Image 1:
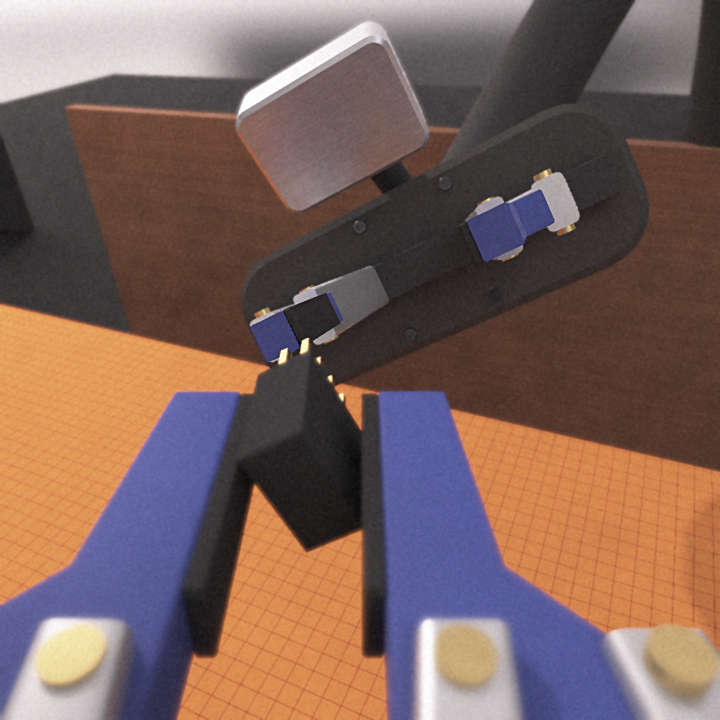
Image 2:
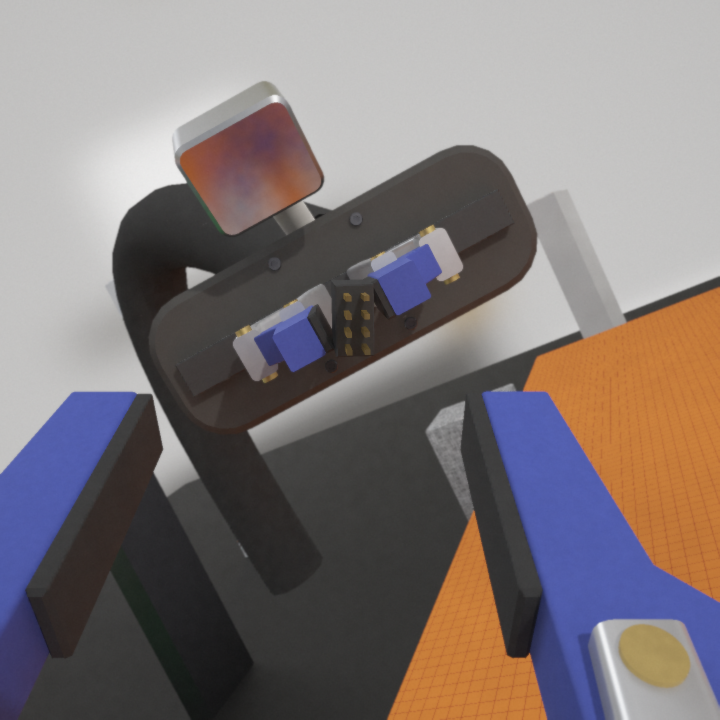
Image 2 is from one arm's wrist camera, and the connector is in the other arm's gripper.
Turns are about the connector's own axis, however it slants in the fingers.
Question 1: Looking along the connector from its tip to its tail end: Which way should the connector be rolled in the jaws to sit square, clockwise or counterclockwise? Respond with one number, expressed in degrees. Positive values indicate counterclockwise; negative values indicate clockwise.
27

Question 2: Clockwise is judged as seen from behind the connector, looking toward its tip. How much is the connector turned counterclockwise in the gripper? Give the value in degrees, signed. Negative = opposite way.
27

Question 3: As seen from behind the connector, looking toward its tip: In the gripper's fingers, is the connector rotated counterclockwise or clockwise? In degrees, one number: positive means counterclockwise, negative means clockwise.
27

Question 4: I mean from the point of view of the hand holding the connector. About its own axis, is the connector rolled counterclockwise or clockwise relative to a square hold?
Counterclockwise
